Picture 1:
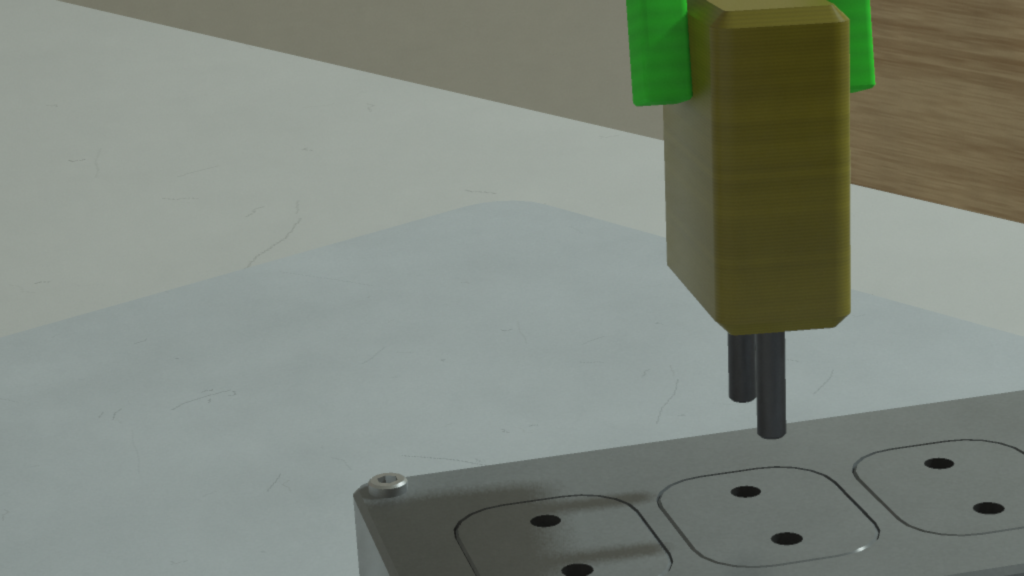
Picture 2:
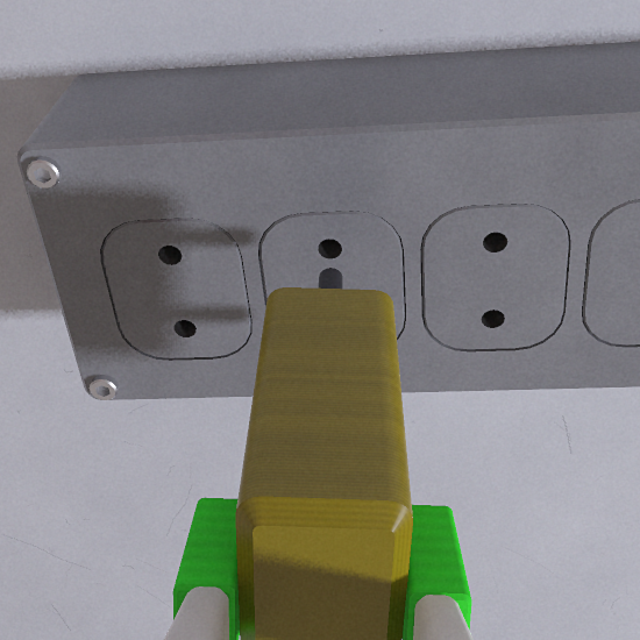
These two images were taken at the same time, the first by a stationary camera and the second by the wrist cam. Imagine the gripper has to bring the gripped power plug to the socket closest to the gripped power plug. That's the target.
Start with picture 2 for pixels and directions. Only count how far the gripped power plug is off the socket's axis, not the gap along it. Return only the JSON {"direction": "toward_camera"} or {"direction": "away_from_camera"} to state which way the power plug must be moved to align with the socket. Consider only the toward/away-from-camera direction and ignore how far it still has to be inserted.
{"direction": "away_from_camera"}

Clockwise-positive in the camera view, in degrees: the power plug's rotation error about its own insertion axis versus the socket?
5.5°

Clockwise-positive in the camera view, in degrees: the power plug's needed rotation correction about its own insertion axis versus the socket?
-5.5°

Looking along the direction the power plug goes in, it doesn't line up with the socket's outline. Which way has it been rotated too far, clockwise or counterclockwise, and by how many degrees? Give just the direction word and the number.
clockwise 5.5

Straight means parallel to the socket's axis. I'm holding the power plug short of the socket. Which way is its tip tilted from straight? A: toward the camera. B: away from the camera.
B
